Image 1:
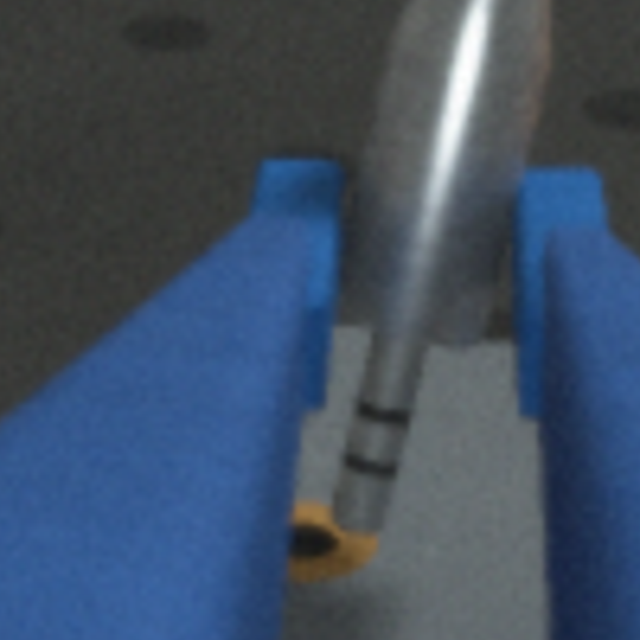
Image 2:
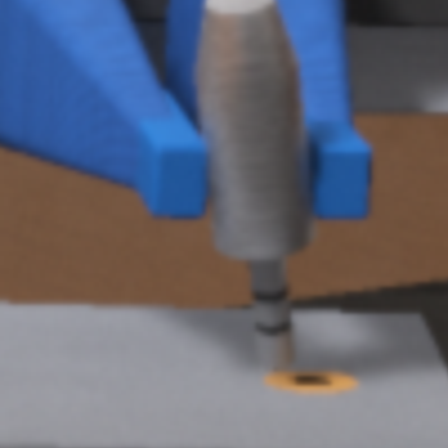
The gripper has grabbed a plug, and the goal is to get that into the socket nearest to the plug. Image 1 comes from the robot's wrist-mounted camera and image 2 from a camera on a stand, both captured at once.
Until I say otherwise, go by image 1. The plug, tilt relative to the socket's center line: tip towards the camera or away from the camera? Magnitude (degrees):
towards, 15°
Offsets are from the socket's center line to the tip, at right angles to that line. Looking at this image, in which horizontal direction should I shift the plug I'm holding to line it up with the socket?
To the left.
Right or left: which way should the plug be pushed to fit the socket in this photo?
It should be pushed to the left.
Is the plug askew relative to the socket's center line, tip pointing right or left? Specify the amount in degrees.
left, 11°
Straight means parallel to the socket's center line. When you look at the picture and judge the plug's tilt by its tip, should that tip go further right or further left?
The tip should go further right.
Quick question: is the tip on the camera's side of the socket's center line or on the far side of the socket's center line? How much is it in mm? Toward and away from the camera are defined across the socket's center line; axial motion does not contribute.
camera's side, 0.7 mm
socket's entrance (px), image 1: [303, 541]
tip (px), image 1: [354, 528]
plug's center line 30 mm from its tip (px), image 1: [464, 76]
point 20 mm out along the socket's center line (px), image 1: [310, 268]
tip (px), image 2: [277, 364]
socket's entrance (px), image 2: [310, 381]
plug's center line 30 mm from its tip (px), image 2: [248, 84]
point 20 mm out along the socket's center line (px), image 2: [318, 175]
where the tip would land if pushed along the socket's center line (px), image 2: [277, 380]
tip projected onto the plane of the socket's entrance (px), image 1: [353, 549]
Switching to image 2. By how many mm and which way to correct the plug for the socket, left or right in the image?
3.2 mm right
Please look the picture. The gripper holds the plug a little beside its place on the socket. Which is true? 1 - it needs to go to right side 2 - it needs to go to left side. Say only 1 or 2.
1
